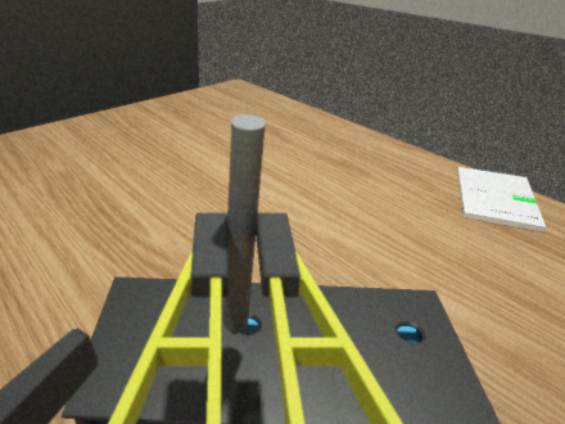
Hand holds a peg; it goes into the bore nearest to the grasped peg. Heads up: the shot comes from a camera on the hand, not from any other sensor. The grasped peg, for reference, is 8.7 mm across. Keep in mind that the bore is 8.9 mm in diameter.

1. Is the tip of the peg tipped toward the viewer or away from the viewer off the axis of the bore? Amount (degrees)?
away, 3°
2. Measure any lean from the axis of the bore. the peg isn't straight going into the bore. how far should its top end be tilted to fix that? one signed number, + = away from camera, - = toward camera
+3°
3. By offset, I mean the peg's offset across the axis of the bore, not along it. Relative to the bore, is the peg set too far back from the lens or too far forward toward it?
Too far forward toward the lens, 11.7 mm.
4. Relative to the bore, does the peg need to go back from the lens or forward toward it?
Back from the lens, 11.7 mm.
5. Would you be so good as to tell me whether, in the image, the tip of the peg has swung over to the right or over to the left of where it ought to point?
It has swung 2° over to the left.
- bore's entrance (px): (247, 324)
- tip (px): (234, 331)
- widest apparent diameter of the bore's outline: 24 px
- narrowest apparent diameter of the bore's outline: 18 px
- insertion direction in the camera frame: [-0.01, 0.88, 0.48]
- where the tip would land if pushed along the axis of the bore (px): (234, 348)
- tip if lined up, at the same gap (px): (248, 307)
